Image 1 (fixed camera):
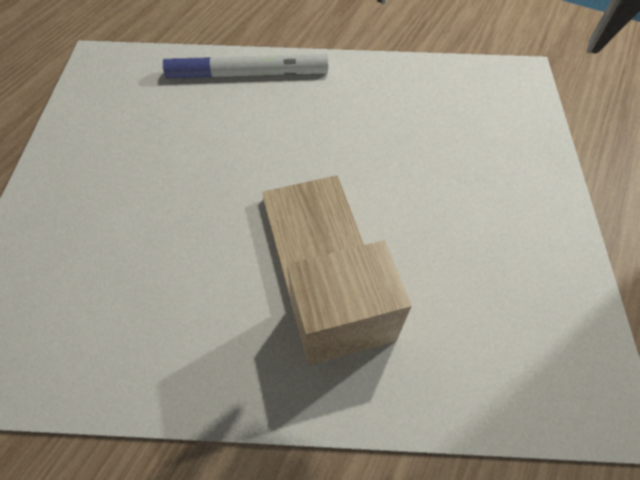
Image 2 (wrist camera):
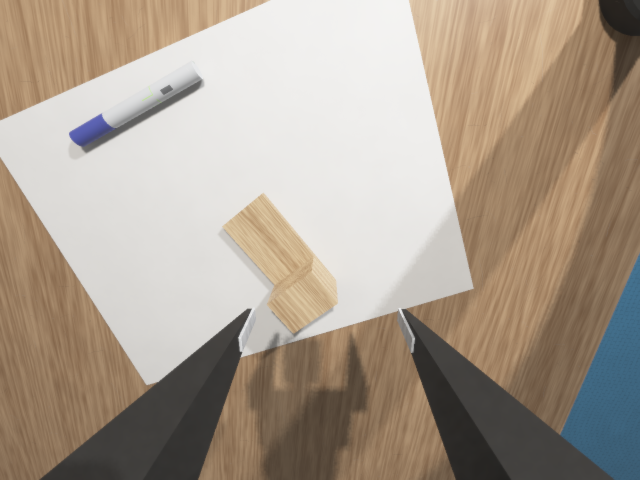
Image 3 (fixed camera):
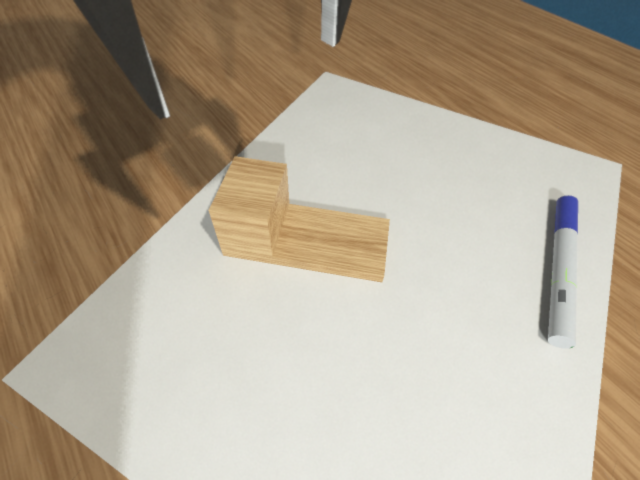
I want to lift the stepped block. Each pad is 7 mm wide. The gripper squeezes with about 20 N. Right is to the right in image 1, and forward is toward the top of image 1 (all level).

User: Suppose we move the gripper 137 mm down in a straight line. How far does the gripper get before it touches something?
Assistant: All the way
